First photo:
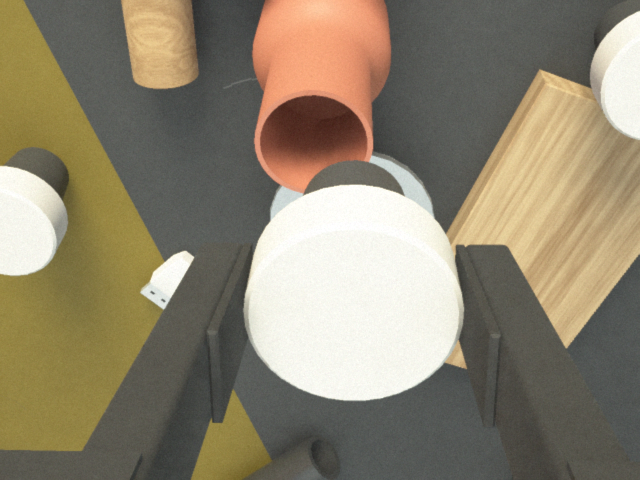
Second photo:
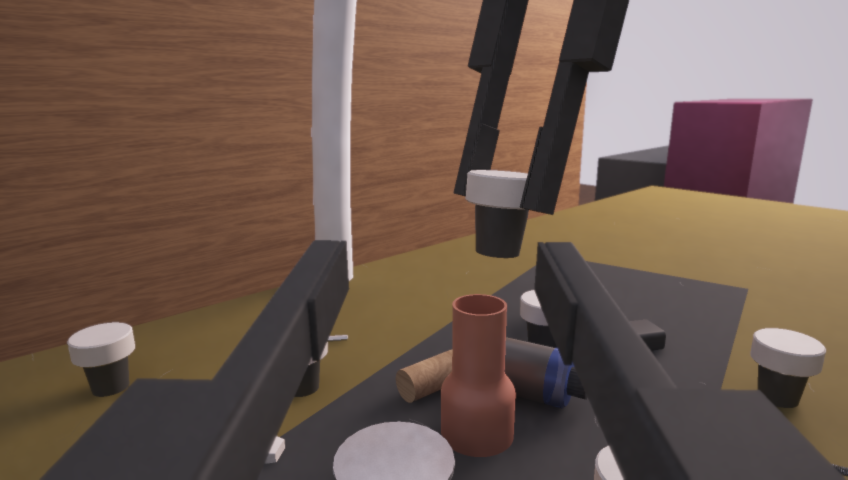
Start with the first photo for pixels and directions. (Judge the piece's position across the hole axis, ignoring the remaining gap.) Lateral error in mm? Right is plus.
11 mm

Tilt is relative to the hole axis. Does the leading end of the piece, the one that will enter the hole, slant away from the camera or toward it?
away

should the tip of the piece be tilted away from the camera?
no

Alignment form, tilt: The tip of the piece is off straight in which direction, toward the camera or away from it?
The tip is off straight by 6° away from the camera.

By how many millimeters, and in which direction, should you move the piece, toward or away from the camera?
3 mm away from the camera

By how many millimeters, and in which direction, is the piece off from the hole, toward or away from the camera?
3 mm toward the camera

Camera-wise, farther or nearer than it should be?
Nearer
